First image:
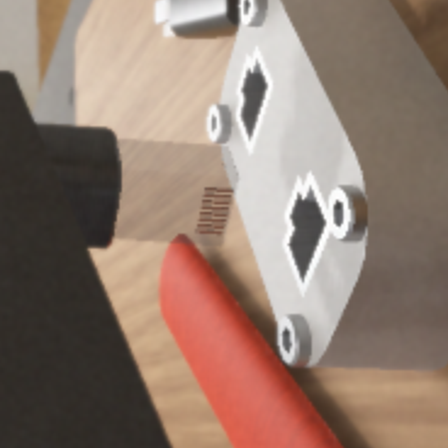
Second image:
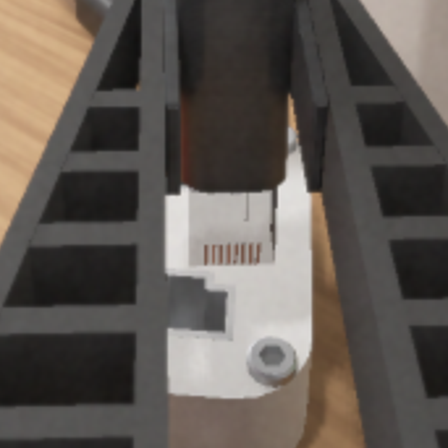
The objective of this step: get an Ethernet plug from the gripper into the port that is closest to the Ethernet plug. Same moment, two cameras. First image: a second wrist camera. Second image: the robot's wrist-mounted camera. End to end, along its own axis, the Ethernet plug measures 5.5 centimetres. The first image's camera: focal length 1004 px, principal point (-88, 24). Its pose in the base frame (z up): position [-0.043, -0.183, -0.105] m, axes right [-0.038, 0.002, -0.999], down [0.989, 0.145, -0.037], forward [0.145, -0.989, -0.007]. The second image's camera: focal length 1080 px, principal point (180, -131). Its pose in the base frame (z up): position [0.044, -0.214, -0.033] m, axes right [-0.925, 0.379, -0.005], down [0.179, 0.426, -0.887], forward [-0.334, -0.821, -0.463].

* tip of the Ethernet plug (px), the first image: (226, 196)
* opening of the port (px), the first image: (306, 234)
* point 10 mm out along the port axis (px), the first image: (233, 231)
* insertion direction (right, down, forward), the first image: [1.00, 0.04, 0.01]
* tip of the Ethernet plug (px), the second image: (230, 249)
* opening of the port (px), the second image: (183, 308)
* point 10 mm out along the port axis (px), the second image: (183, 258)
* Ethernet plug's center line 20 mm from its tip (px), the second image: (232, 131)
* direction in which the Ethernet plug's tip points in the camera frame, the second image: [0.01, 0.91, 0.41]
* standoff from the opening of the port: 12.3 mm
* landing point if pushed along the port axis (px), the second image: (228, 311)
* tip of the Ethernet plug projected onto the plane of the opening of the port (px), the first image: (319, 199)
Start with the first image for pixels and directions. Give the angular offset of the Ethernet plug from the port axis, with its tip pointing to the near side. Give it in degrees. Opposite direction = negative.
3
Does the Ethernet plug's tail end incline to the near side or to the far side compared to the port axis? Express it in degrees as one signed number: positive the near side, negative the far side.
-3
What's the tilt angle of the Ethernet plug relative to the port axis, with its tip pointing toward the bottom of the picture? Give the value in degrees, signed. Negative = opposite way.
2
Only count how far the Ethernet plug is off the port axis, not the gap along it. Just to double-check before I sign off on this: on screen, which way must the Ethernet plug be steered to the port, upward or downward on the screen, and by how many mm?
Downward, 4.6 mm
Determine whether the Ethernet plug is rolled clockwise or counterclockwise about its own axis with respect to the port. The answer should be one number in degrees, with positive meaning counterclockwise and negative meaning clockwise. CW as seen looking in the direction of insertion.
7
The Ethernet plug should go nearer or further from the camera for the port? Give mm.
Further, 4.6 mm.
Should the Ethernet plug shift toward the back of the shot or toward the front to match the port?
Toward the back
